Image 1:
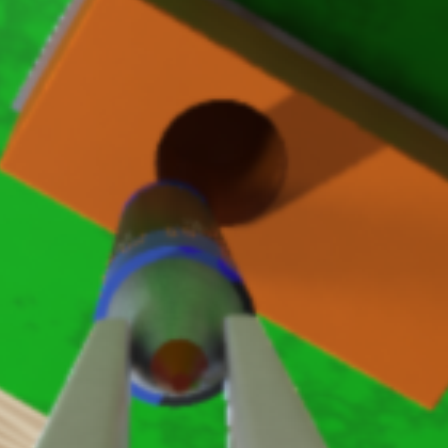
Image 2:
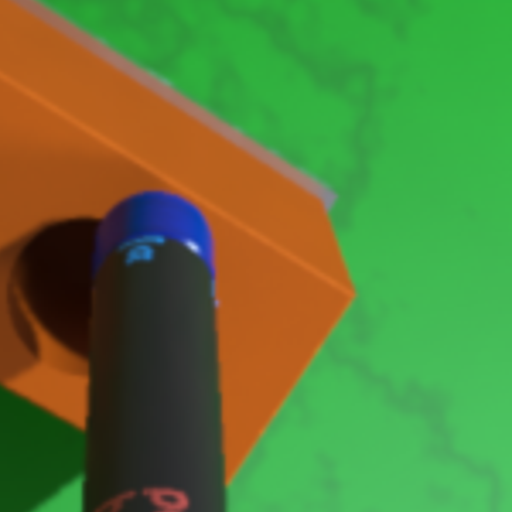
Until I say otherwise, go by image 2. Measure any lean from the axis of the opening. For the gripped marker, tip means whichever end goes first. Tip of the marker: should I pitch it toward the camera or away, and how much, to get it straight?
Away, 12°

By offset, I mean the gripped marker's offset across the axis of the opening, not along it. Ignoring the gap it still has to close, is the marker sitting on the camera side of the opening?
Yes

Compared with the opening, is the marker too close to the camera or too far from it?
Too close

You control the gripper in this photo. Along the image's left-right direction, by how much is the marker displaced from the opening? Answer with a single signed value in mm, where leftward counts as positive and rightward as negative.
-8 mm

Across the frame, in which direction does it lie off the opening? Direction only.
right
